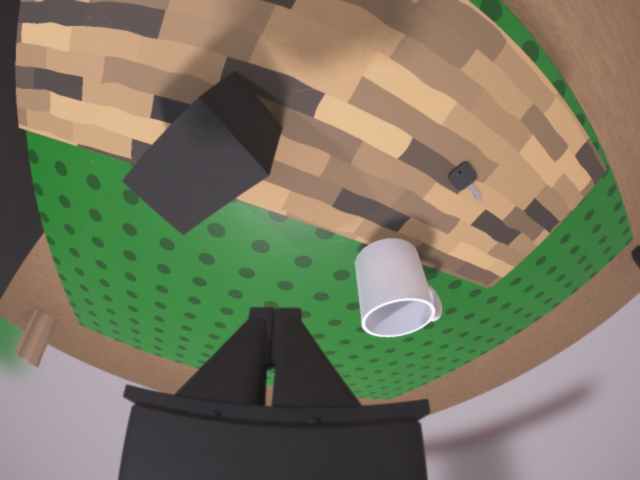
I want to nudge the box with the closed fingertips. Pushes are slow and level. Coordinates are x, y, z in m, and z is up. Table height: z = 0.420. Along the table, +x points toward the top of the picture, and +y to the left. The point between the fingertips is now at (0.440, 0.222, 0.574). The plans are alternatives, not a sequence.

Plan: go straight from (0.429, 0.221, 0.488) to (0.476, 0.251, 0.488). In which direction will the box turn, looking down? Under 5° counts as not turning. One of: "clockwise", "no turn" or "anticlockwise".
anticlockwise

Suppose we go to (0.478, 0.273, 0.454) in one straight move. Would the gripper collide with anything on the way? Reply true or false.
true

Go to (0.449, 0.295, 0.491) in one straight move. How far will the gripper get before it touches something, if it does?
About 0.103 m

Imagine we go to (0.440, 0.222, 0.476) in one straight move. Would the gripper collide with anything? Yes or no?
No

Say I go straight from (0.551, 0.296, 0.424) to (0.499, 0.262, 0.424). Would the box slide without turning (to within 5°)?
No

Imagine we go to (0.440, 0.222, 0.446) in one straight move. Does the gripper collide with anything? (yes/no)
yes
